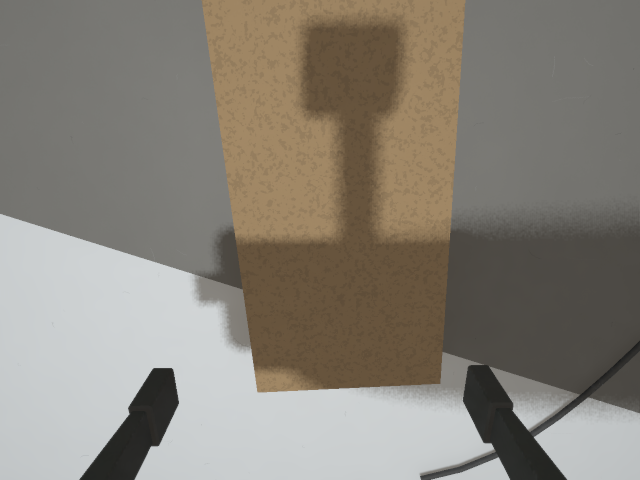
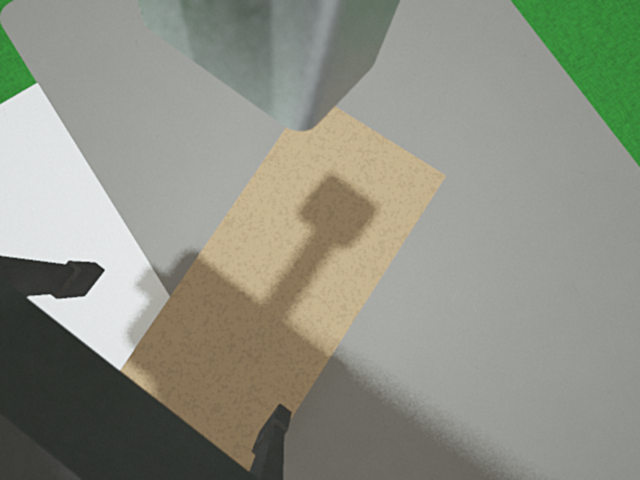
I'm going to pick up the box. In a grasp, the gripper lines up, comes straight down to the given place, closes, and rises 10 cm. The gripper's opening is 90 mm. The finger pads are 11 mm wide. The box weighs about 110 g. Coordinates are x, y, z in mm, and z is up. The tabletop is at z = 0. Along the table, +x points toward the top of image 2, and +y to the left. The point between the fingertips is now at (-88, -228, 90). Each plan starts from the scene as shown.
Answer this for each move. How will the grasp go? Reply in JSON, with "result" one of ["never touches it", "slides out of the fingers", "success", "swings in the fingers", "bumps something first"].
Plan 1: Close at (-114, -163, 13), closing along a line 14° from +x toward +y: {"result": "slides out of the fingers"}
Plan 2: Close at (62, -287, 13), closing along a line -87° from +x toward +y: {"result": "slides out of the fingers"}
